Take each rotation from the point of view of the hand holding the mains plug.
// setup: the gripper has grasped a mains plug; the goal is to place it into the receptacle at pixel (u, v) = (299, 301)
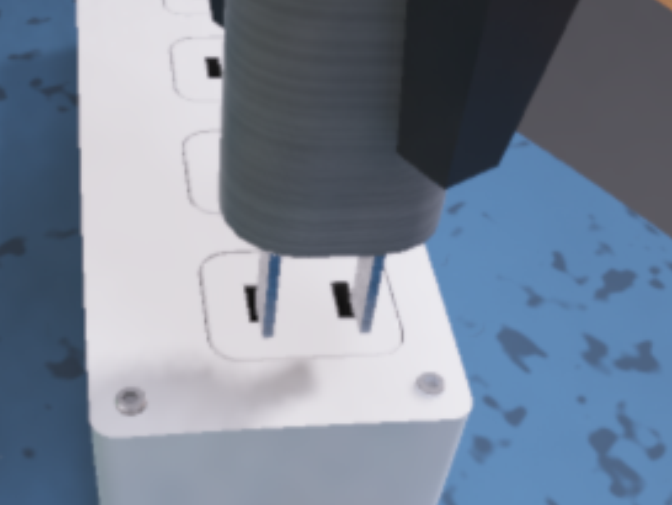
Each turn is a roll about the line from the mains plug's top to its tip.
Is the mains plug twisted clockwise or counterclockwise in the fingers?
clockwise
